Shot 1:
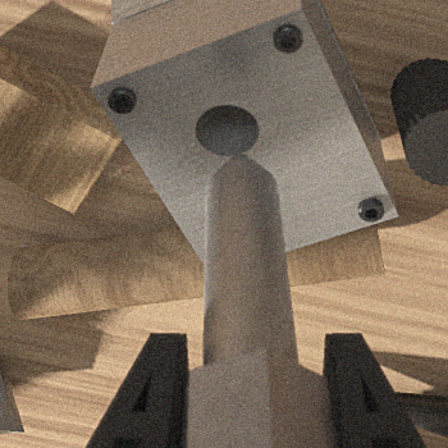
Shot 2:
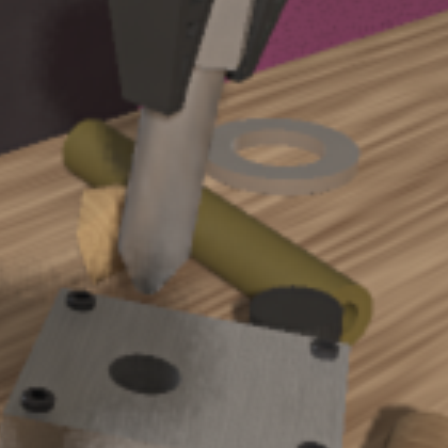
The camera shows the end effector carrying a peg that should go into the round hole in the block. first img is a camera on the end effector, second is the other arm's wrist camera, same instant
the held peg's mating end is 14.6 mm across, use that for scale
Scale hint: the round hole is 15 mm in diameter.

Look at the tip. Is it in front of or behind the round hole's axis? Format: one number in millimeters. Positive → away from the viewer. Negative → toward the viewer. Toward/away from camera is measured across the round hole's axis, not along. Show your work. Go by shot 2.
Shot 2: tip at [146, 289], round hole at [145, 374]
Shot 1: tip at [240, 162], round hole at [227, 131]
Let g be the gap along the axis, d the offset away from shot 2's camera, and s the offset to the right in shot 2
s ≈ -2.7 mm
In shot 2 it looks 16.7 mm out along the axis: 0.85 g + 0.52 d = 16.7
In shot 1 it looks 3.1 mm across the axis (right is positive): 0.85 d + 0.52 s = 3.1
Solving: g = 16.4 mm, d = 5.3 mm
Answer: 5.3

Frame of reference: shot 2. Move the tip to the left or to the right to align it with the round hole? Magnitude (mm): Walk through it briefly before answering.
Tip at [146, 289], round hole at [145, 374]
Gap along the axis ≈ 16.3 mm
Pushed straight in, it lands at [134, 358]
Its miss has a component of 13.3 px to the left
Scale that way ≈ 4.92 px/mm
Offset = 13.3 / 4.92 = 2.7 mm
Answer: right, 2.7 mm

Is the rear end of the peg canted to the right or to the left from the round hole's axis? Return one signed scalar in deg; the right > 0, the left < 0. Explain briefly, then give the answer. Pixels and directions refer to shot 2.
Tip at [146, 289]
30 mm back along its center line: [171, 151]
If it were straight, that would be at [169, 154]
The difference has a component of 2.0 px to the right
At about 5.12 px/mm, that's 2.0 / 5.12 = 0.4 mm
Its rear end leans asin(0.4 / 30) = 1° that way, so its tip points to the left
Answer: 1

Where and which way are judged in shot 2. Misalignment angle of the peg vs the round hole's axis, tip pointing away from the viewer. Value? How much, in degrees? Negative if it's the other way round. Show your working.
If it were straight, the peg would be seen about 62° from end-on
It's seen about 65° from end-on
Its rear end leans 65 - 62 = 3° away from the viewer, so its tip points toward the viewer
Answer: -3
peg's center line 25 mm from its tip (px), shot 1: [245, 256]
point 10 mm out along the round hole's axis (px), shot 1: [225, 160]
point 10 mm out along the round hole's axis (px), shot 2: [152, 331]
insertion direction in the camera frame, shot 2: [-0.19, 0.92, 0.35]
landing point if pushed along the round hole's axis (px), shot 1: [241, 114]
